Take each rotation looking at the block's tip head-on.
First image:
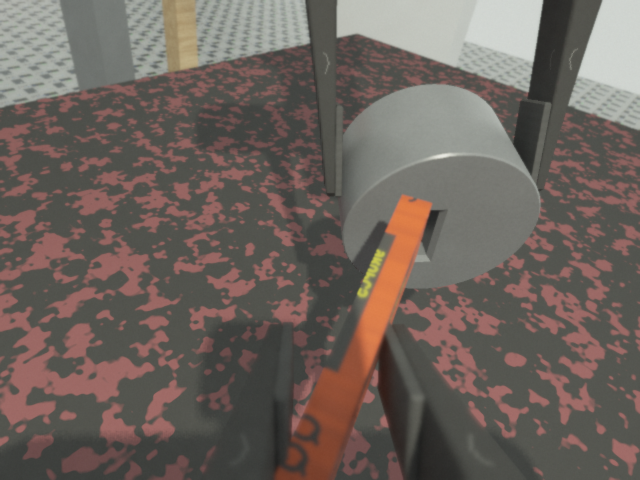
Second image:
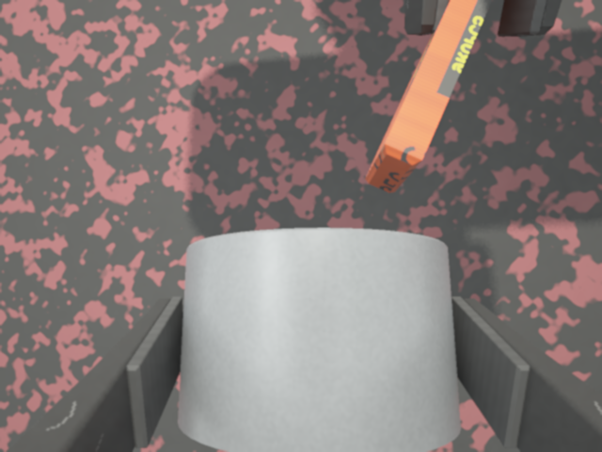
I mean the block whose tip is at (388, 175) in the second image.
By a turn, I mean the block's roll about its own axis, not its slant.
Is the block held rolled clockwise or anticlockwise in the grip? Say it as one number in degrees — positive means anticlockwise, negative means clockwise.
0
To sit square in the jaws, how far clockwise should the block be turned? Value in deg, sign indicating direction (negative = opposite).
0
